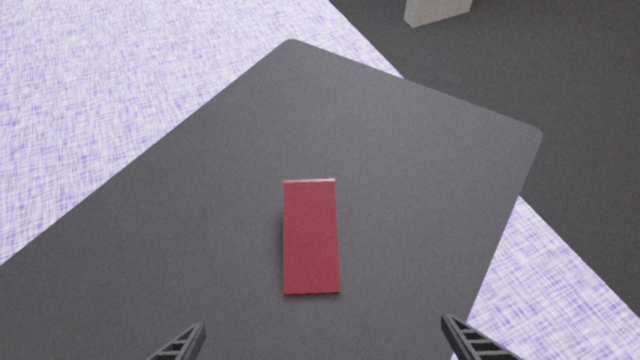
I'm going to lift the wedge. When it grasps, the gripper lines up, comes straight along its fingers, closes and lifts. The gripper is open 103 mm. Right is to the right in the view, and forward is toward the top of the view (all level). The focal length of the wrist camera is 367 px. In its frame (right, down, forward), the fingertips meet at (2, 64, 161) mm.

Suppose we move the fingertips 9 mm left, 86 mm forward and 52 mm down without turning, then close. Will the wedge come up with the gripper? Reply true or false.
true

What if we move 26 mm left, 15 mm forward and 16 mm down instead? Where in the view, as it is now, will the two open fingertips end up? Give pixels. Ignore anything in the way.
(167, 308) and (375, 300)

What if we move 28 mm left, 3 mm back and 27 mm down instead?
(161, 352) and (371, 345)
